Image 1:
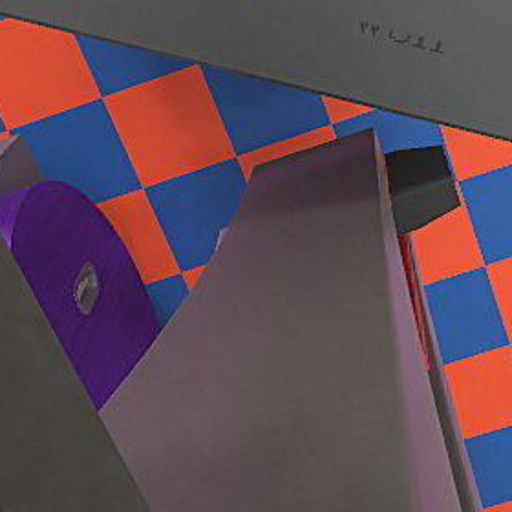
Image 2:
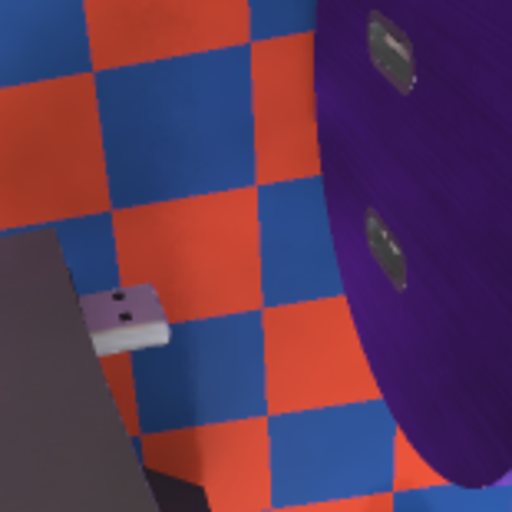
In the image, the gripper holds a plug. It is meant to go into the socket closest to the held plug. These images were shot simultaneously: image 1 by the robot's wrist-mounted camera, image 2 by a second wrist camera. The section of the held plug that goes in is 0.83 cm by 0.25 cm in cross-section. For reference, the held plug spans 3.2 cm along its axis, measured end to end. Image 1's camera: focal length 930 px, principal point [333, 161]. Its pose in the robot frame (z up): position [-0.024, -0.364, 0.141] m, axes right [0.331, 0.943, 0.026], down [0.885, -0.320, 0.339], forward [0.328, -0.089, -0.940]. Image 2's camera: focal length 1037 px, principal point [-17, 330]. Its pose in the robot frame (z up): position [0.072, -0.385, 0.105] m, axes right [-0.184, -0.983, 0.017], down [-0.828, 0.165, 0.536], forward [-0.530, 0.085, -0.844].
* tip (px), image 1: [219, 248]
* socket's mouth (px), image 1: [87, 287]
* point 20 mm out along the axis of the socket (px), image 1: [220, 242]
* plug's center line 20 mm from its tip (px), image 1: [360, 203]
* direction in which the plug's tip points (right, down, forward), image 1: [-0.94, 0.31, 0.12]
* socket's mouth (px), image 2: [385, 248]
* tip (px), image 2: [161, 311]
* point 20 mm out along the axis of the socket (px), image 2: [159, 286]
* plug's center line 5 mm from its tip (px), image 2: [104, 322]
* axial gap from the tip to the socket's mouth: 20 mm
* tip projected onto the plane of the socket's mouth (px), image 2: [398, 272]
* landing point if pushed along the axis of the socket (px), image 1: [79, 295]
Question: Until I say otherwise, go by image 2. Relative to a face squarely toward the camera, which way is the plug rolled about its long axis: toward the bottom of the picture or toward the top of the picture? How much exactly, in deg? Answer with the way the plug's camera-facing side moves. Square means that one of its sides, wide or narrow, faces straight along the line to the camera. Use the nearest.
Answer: down, 31°
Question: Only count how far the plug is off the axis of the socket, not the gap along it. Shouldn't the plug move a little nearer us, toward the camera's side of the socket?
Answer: No
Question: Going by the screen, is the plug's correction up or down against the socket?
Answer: The correction is up on the screen.
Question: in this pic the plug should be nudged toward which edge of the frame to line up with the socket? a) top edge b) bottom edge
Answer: a
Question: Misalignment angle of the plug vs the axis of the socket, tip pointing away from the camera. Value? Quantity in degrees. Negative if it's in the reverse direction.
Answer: 2
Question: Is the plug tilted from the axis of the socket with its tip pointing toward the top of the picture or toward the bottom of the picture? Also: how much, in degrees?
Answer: up, 1°
